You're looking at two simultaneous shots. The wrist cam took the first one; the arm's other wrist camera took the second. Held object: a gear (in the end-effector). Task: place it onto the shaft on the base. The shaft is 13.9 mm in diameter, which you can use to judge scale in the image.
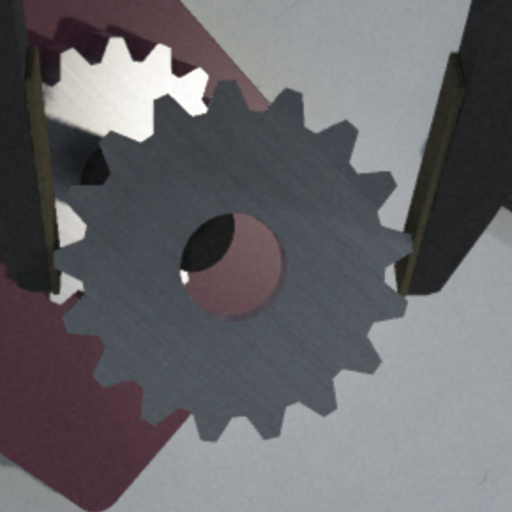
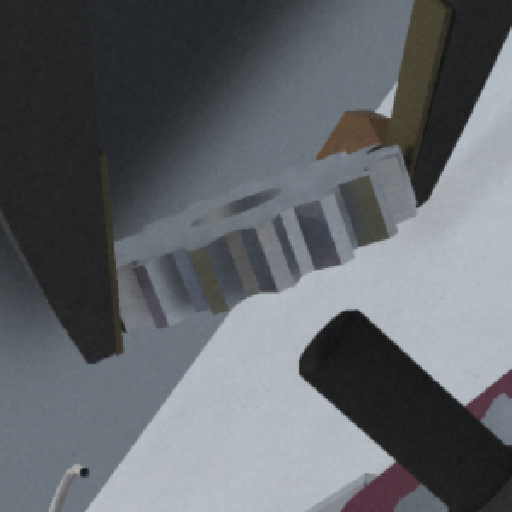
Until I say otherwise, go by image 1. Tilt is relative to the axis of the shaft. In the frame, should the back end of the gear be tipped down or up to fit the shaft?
down

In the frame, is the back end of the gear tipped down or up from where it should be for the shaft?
up

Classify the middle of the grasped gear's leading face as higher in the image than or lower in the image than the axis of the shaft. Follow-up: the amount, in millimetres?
0.2 mm lower

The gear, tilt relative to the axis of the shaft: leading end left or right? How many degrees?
23° right

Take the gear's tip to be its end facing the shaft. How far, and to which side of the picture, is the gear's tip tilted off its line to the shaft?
23° to the right
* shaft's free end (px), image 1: x=200, y=233
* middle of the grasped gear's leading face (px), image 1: x=230, y=263
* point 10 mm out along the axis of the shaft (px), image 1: x=227, y=250
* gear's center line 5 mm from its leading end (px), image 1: x=232, y=266
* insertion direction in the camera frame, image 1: [-0.42, -0.42, 0.80]
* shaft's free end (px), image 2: x=323, y=337
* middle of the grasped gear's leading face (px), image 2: x=258, y=262
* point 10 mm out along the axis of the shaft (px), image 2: x=276, y=295
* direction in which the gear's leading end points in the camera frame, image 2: [0.35, 0.88, 0.31]
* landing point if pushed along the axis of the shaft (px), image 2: x=330, y=327
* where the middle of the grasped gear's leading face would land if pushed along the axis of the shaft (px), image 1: x=188, y=236

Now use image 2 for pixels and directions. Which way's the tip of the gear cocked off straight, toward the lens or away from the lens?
Away

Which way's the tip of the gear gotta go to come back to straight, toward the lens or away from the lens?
Toward
